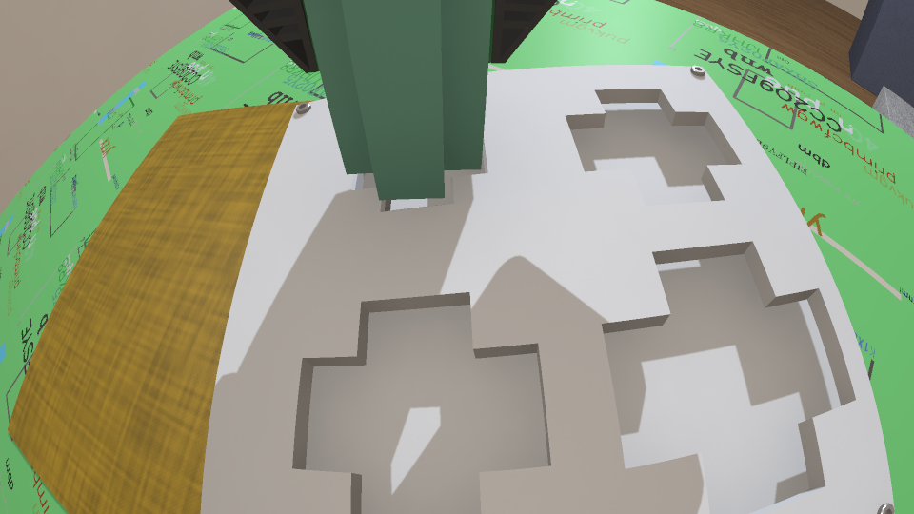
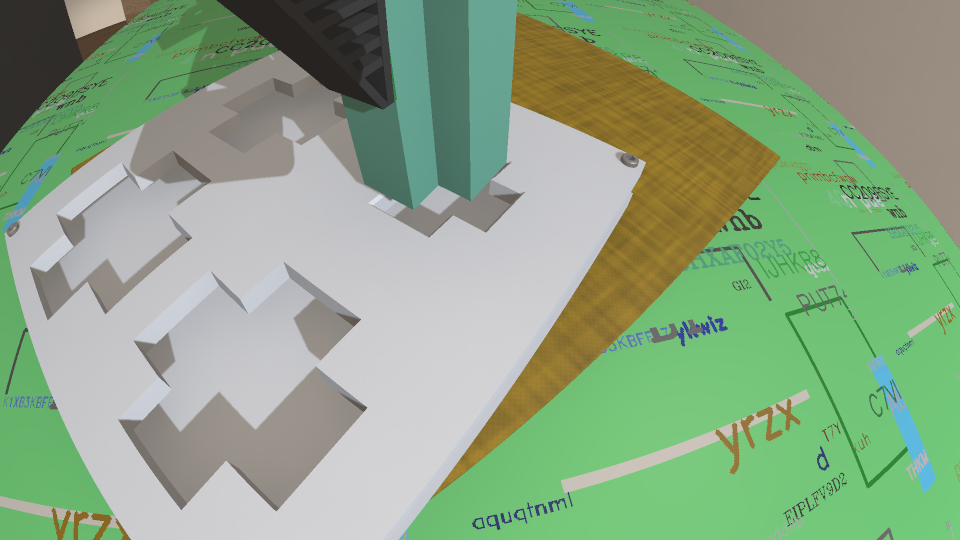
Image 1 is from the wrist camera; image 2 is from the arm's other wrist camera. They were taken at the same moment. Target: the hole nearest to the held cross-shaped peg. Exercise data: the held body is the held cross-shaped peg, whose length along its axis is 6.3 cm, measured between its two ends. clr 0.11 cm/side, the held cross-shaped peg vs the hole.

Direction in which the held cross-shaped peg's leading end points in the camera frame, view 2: [0.00, 0.53, 0.85]

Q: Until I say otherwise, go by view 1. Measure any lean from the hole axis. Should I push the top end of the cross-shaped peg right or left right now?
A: Left
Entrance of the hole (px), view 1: (418, 157)

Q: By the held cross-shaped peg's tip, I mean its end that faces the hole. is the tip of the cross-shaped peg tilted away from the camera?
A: yes

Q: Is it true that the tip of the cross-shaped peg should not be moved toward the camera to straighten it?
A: No
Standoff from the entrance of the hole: 7.6 mm
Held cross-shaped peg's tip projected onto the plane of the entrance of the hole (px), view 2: (432, 174)
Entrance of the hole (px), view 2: (444, 179)
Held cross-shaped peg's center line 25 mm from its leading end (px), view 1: (408, 85)
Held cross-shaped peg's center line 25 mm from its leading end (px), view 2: (426, 87)

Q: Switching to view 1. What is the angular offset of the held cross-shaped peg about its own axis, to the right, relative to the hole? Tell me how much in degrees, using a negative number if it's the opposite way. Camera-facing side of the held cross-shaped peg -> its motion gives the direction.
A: 0
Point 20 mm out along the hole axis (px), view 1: (405, 111)
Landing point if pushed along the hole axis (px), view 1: (418, 167)
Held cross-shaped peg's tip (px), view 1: (414, 150)
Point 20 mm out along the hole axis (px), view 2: (447, 125)

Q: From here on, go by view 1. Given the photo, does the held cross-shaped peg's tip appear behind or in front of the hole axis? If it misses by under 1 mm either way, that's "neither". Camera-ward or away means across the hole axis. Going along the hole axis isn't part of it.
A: In front
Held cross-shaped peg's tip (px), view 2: (432, 155)

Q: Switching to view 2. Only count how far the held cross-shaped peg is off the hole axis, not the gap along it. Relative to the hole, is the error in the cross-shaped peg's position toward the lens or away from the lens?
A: Away from the lens

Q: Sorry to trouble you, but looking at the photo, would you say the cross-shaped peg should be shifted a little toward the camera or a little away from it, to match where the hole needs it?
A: toward

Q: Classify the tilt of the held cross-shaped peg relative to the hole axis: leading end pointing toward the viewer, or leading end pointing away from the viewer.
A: Away

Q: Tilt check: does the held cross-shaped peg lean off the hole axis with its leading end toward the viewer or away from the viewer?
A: Away
